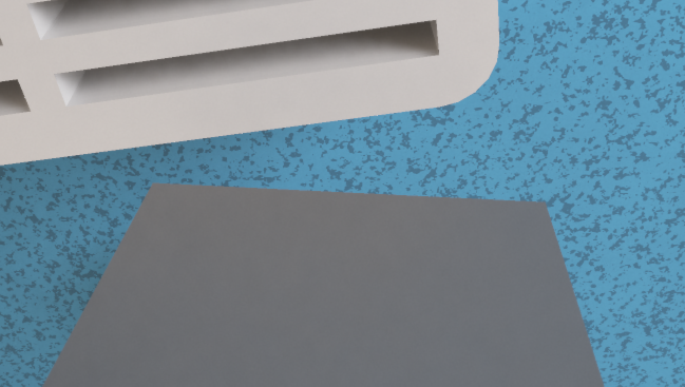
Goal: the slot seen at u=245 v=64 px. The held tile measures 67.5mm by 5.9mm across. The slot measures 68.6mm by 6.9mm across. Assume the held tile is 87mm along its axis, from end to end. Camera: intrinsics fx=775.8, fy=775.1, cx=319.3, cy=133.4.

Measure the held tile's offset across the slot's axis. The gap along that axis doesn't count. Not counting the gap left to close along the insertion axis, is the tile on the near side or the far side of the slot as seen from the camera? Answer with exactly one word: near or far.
far
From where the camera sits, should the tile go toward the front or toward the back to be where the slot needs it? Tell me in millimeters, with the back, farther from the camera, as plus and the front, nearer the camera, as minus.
-18.2 mm
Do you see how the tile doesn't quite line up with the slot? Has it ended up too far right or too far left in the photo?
It's ended up too far right.
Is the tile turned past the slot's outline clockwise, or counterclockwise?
clockwise
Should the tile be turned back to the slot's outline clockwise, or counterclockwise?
counterclockwise
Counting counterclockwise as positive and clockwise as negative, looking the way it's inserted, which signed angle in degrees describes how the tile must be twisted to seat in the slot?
8.9°
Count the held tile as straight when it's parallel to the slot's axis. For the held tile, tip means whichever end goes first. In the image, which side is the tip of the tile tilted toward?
Right
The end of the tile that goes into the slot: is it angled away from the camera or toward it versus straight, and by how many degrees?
Away from the camera, 5.1°
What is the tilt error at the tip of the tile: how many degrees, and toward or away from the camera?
5.1° away from the camera
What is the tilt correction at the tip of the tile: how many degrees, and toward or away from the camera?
5.1° toward the camera
